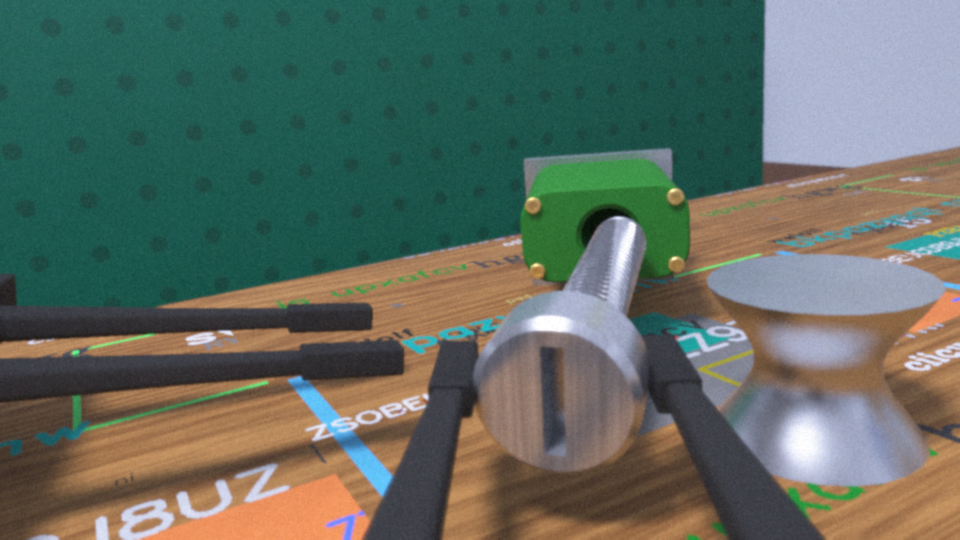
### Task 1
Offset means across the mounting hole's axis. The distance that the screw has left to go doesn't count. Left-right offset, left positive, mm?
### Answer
-3.8 mm
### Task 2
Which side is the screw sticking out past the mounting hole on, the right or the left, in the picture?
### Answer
right
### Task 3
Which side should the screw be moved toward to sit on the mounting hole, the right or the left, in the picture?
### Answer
left
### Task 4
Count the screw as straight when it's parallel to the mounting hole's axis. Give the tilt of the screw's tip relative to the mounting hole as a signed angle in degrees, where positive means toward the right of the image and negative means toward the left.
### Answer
+9.4°
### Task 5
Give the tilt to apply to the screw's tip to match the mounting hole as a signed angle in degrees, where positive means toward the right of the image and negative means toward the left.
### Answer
-9.4°
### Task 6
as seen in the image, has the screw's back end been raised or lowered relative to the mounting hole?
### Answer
it's been lowered.
